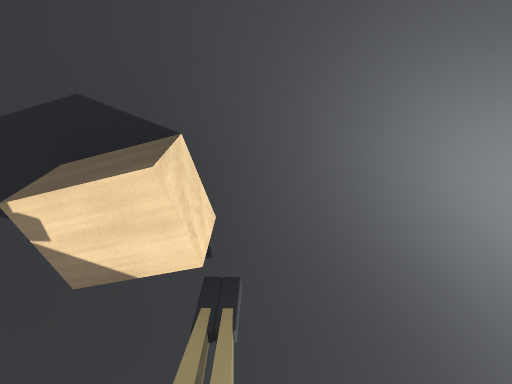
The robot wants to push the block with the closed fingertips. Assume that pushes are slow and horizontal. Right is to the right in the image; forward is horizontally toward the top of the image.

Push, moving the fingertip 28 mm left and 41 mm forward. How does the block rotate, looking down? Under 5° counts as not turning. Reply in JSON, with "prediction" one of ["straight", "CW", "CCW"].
{"prediction": "CCW"}

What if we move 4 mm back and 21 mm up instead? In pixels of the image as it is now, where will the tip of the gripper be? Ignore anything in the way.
(217, 328)

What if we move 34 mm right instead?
(293, 283)
